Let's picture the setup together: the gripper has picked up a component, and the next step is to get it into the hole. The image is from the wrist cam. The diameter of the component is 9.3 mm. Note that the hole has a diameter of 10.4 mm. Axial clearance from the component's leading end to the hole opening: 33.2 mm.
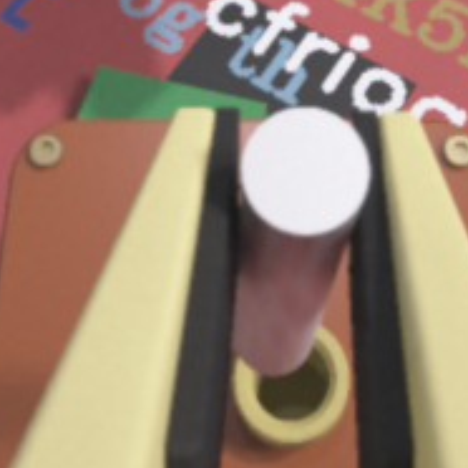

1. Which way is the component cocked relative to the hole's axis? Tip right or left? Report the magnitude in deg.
Left, 4°

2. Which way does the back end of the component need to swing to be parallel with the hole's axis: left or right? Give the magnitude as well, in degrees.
Left, 4°
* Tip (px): (273, 330)
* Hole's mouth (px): (290, 378)
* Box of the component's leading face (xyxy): [231, 287, 314, 375]
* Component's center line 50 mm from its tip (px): (298, 203)
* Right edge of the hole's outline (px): (329, 378)
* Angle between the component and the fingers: 47°
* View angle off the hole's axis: 9°
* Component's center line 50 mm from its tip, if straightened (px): (254, 202)
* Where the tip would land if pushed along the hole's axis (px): (280, 381)
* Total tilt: 4°
